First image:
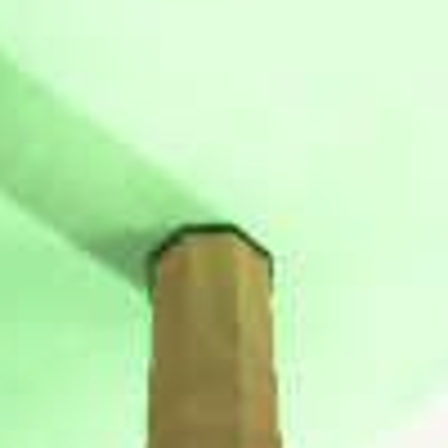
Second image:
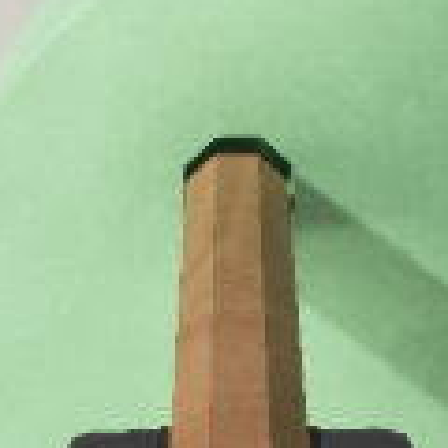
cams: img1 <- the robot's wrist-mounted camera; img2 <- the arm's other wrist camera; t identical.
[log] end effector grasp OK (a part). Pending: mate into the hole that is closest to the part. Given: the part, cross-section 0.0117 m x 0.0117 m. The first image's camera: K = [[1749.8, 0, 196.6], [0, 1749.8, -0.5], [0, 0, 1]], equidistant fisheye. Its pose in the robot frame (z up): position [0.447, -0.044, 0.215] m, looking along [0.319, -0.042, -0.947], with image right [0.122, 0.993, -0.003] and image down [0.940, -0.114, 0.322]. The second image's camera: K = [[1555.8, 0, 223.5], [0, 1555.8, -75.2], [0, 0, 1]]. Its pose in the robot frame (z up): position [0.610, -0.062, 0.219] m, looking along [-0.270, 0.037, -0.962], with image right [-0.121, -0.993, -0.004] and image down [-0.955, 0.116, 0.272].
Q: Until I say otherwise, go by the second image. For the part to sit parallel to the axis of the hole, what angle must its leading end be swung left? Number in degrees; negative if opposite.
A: 0
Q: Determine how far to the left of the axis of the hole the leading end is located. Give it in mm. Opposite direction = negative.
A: 0
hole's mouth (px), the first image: (209, 279)
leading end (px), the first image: (212, 284)
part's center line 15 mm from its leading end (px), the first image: (212, 358)
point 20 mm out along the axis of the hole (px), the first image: (210, 378)
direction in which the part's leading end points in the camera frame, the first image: [0.00, -0.32, 0.95]
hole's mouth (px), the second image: (238, 188)
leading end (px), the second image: (236, 201)
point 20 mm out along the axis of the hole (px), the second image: (239, 272)
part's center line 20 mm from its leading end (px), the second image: (237, 287)
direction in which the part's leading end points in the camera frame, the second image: [0.00, -0.27, 0.96]
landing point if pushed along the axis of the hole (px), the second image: (236, 192)
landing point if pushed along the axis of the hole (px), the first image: (211, 274)
